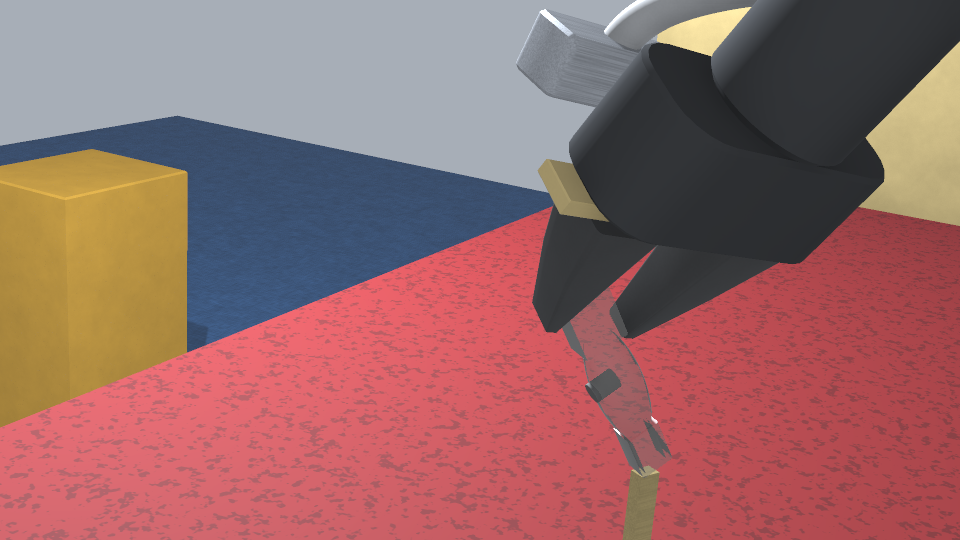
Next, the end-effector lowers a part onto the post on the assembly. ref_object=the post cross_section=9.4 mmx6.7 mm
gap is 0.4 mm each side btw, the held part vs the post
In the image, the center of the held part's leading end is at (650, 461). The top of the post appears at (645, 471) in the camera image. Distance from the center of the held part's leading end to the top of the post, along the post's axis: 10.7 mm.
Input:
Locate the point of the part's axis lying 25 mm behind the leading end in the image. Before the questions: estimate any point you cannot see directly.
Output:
(631, 417)

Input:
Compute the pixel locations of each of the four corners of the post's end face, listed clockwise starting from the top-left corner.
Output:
(631, 470), (648, 465), (659, 472), (642, 477)

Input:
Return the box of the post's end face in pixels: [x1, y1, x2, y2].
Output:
[631, 465, 659, 477]

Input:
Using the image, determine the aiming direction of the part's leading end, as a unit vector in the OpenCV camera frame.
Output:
[0.36, 0.76, 0.54]

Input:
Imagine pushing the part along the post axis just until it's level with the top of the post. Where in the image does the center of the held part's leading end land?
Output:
(647, 485)

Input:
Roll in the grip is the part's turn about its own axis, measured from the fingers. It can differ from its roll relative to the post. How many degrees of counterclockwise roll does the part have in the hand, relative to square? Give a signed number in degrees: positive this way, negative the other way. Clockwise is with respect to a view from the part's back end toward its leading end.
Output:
-9

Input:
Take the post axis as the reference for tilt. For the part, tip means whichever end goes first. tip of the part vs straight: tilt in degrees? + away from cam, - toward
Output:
+23°

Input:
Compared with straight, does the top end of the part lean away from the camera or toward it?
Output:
toward

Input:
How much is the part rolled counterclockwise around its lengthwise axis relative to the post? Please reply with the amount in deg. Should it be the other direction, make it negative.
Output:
-8

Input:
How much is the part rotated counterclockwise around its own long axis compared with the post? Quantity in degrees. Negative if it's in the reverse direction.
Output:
-8

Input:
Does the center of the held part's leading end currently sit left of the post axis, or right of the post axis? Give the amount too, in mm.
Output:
2 mm right

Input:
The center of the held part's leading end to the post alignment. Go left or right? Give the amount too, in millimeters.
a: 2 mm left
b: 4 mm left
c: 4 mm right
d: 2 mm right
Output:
a

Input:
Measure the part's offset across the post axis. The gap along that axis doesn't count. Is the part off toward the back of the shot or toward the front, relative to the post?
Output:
Toward the front

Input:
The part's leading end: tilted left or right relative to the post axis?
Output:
Right

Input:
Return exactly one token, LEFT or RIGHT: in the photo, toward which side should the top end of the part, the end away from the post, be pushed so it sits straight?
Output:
RIGHT
